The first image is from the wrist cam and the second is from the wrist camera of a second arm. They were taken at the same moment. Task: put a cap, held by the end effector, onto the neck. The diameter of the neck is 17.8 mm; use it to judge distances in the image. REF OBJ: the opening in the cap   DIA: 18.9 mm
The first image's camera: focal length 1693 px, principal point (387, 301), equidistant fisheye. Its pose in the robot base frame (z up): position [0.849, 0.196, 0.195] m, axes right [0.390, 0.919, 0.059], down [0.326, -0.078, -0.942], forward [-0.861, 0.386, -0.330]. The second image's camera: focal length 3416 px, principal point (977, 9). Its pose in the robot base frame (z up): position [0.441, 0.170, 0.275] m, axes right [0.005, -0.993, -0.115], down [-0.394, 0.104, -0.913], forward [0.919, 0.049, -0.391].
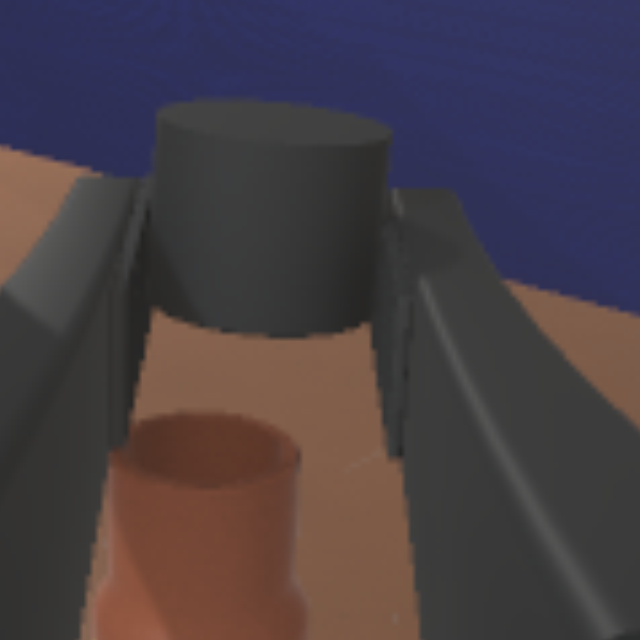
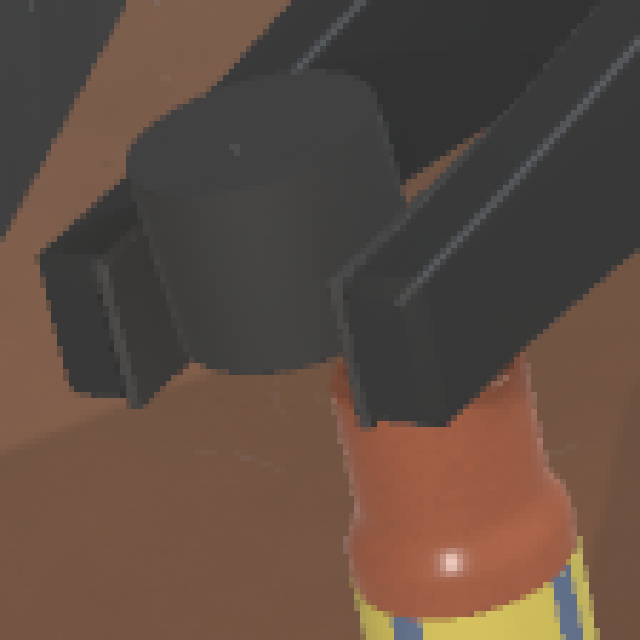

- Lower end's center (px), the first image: (258, 303)
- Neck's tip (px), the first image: (204, 447)
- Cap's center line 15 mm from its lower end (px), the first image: (272, 148)
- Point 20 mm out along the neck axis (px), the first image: (208, 239)
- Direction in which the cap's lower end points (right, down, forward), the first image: [-0.10, 0.96, 0.27]
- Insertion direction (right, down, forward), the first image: [-0.06, 0.94, 0.33]
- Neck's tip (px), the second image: (426, 362)
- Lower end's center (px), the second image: (304, 308)
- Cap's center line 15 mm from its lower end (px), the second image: (259, 158)
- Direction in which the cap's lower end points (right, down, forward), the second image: [0.18, 0.89, 0.42]
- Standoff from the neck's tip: 11 mm
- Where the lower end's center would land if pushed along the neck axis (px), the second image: (327, 414)
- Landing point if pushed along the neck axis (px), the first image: (255, 406)
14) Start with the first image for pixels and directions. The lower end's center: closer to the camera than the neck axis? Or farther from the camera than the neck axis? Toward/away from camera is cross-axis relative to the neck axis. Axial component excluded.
Farther
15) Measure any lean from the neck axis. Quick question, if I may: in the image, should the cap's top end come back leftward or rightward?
It should come back 3° leftward.
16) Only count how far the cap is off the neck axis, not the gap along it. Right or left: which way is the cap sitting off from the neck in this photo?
right
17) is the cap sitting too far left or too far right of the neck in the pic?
too far right
